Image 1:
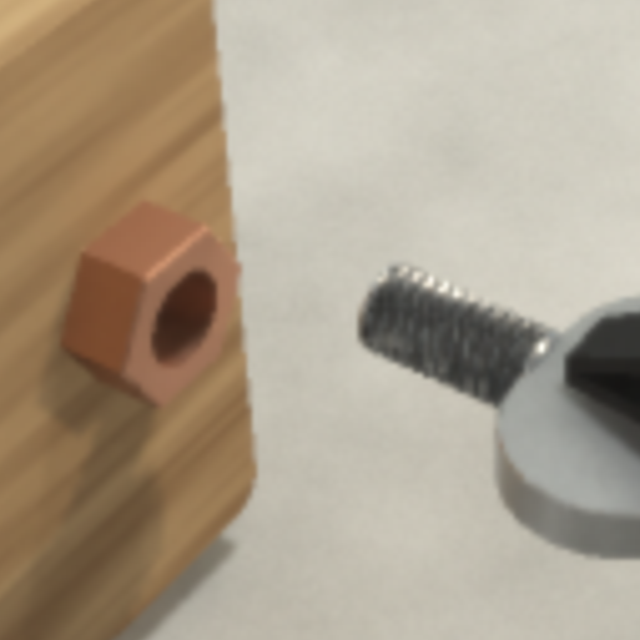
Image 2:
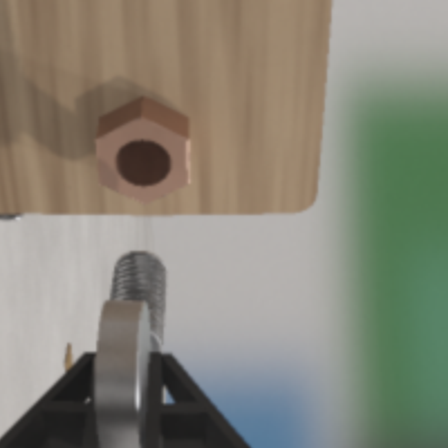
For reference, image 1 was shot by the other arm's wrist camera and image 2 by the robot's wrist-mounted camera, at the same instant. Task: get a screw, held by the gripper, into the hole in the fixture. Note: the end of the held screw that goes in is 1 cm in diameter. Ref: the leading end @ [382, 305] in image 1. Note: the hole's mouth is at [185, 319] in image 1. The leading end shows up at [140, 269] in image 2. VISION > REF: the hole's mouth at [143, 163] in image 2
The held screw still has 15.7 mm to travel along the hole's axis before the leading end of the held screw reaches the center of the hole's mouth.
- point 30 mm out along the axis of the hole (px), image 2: [135, 267]
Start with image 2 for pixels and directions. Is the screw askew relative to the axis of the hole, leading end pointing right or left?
right
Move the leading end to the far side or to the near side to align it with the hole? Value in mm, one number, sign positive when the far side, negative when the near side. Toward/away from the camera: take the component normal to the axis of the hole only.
-12.8
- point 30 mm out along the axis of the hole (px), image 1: [429, 424]
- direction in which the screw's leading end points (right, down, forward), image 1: [-0.82, -0.36, 0.45]
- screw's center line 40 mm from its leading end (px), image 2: [122, 444]
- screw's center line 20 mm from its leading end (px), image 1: [549, 379]
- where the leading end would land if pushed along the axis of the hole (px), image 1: [260, 255]
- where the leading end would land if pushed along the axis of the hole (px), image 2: [143, 217]
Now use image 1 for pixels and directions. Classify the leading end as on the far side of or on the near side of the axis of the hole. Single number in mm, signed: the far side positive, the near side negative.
9.1
